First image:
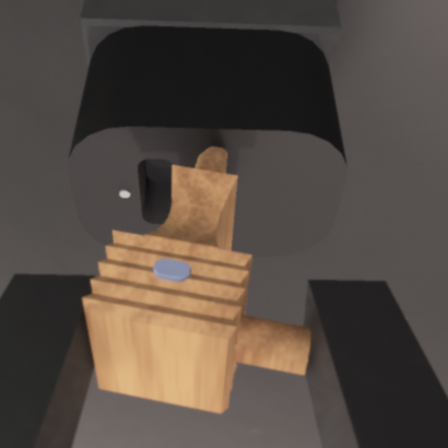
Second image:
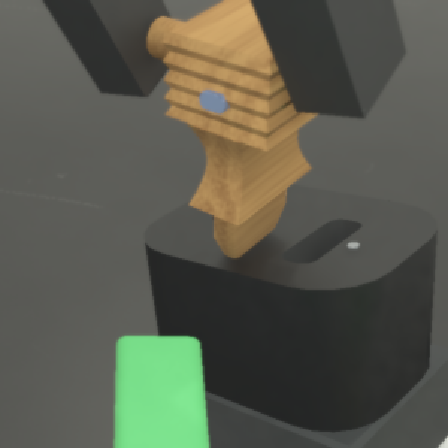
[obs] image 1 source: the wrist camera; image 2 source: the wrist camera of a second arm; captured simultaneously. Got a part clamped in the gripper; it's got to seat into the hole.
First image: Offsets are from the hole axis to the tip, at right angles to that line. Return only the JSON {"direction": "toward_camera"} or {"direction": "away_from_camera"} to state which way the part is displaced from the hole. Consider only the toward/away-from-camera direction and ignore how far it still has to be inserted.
{"direction": "toward_camera"}
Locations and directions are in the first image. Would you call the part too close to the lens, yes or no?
Yes
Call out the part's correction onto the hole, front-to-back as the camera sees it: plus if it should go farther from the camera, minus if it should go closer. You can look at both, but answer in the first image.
+7.4 mm
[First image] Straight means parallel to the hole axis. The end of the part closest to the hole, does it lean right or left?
It leans right.
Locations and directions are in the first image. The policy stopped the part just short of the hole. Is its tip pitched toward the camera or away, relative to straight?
Its tip is pitched away from the camera.
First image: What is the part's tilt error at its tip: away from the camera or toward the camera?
The tip is off by 6° away from the camera.
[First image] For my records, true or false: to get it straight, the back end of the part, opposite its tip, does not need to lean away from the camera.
False
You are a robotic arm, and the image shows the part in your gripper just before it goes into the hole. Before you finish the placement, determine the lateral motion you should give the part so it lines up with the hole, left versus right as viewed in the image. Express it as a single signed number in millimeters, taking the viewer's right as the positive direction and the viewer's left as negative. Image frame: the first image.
-10.5 mm
